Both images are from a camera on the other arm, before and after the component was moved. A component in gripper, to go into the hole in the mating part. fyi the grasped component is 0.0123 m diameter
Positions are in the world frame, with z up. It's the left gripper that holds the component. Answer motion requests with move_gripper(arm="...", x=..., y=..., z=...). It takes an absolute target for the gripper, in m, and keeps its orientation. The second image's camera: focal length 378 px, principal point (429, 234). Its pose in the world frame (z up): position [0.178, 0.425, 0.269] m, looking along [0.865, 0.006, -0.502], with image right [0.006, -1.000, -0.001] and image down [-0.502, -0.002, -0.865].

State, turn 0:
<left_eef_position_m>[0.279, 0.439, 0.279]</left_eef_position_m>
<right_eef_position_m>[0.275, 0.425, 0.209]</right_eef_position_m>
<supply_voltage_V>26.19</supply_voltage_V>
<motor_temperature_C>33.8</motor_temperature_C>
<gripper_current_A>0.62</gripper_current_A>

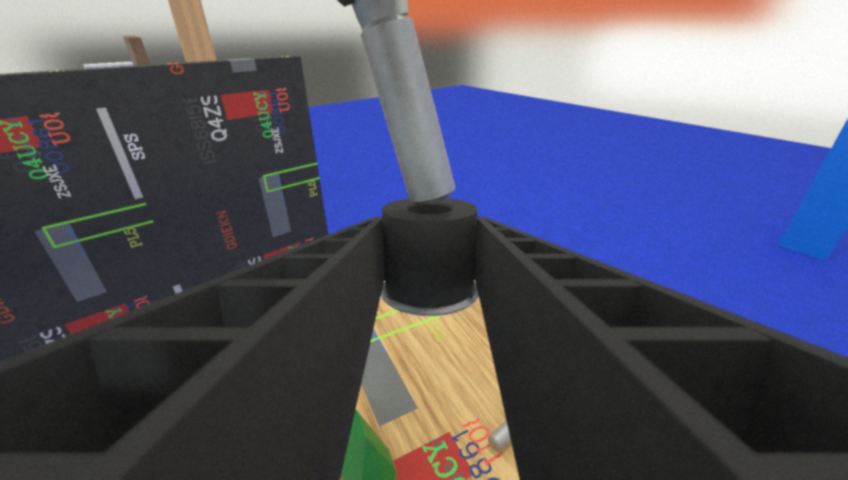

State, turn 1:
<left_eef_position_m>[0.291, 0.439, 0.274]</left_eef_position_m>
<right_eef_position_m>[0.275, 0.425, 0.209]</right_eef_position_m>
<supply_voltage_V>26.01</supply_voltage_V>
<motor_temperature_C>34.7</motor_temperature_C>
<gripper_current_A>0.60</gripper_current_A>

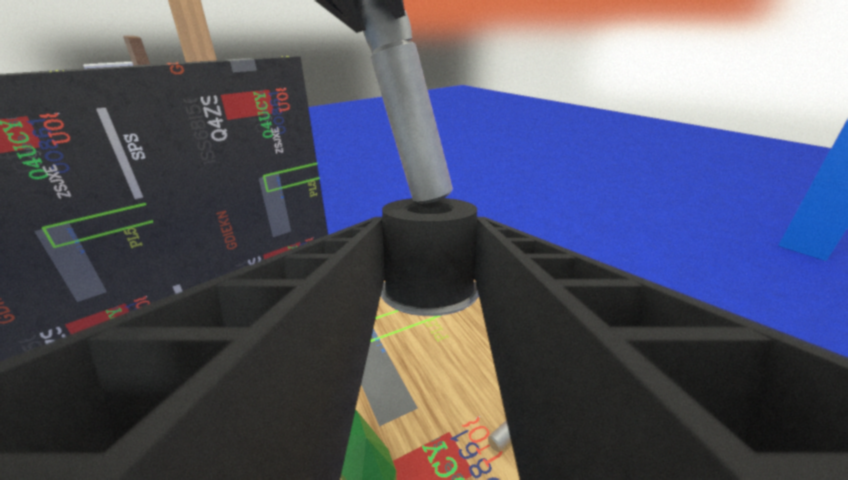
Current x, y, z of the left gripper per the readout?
[0.291, 0.439, 0.274]
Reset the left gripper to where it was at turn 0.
move_gripper(arm="left", x=0.279, y=0.439, z=0.279)
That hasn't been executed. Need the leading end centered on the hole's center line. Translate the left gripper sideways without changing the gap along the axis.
move_gripper(arm="left", x=0.285, y=0.440, z=0.275)
